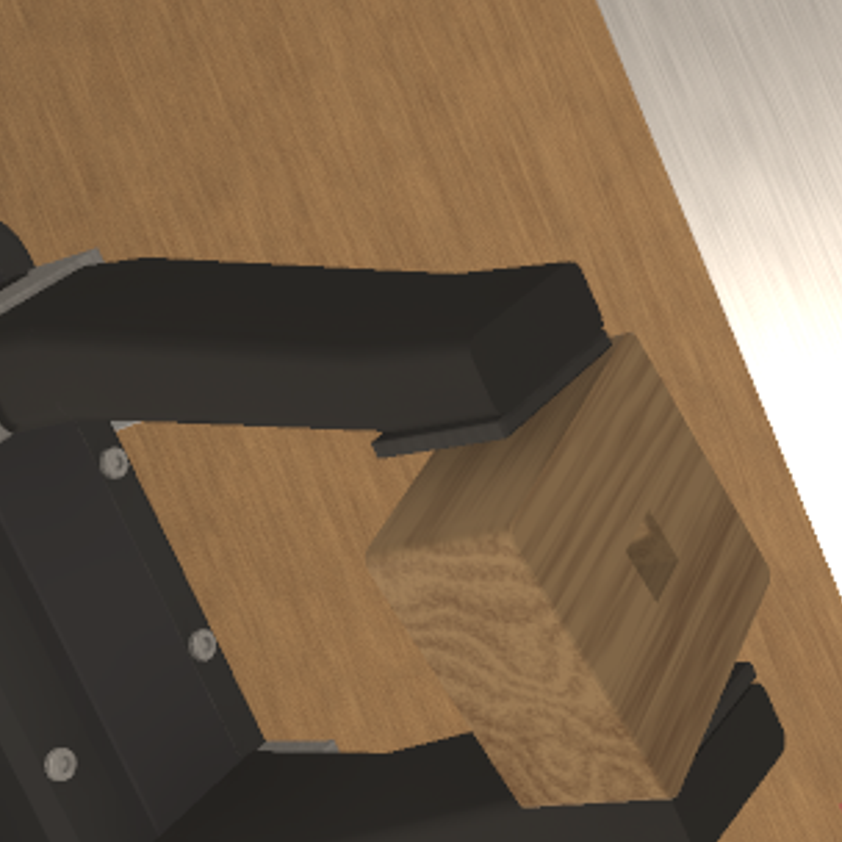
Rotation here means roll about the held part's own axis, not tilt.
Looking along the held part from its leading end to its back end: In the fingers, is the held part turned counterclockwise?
yes
